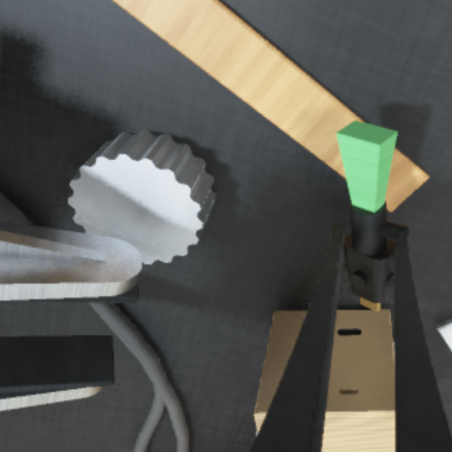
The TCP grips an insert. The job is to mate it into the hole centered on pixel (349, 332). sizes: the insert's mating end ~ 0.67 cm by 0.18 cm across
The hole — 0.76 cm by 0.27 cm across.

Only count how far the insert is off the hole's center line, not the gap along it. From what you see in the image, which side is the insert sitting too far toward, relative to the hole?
The right

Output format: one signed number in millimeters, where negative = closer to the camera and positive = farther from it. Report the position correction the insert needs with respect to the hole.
6.1

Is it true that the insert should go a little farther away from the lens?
Yes

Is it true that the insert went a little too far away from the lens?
No

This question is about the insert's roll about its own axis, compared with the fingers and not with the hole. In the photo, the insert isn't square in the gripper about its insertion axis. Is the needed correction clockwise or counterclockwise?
Counterclockwise

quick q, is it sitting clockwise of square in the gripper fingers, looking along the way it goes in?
yes

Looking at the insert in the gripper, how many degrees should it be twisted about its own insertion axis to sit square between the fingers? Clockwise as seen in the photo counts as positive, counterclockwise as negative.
-31°

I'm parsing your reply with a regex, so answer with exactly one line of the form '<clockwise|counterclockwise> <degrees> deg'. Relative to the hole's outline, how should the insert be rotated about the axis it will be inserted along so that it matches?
counterclockwise 34 deg

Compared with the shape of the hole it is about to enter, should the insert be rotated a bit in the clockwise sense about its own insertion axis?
No

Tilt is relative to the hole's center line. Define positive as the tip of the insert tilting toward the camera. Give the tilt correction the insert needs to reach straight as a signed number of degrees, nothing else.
3

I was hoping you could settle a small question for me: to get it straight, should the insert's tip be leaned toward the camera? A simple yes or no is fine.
Yes
